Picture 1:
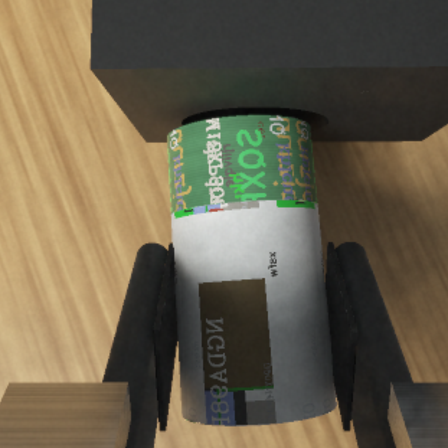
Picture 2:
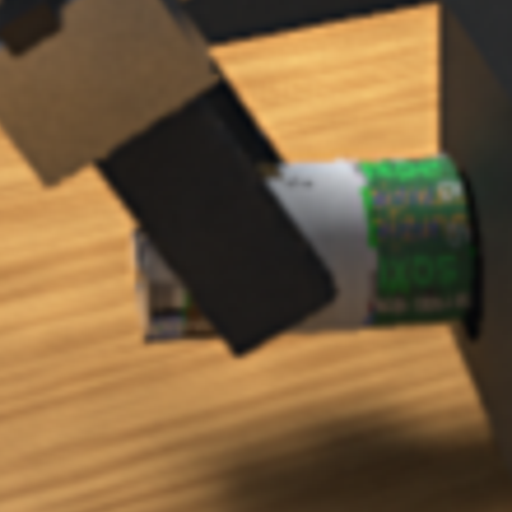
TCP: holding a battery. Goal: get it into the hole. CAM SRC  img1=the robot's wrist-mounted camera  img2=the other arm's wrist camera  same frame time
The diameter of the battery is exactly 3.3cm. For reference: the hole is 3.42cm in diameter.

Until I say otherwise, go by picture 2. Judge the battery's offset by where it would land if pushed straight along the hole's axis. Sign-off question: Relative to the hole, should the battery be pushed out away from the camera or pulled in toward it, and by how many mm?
In toward the camera, 2.8 mm
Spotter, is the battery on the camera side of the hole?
No
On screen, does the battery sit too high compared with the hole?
Yes
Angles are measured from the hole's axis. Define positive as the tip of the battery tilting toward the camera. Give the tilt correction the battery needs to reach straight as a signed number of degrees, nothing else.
4
